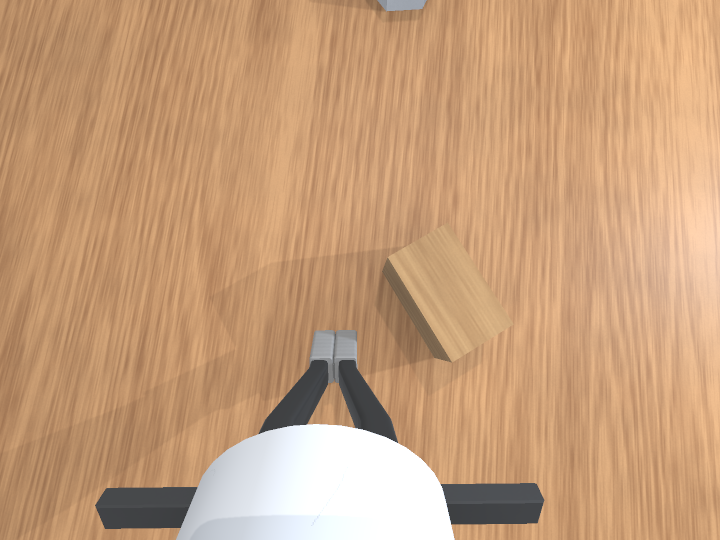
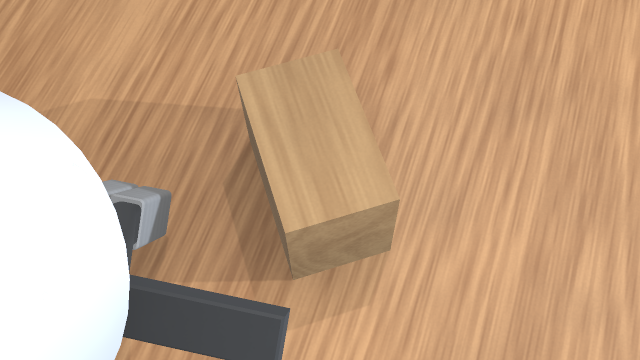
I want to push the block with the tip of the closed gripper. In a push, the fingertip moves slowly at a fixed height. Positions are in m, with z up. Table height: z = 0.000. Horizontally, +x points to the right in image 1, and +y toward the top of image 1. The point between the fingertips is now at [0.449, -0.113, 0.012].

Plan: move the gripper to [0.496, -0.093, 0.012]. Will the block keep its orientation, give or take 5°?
Yes
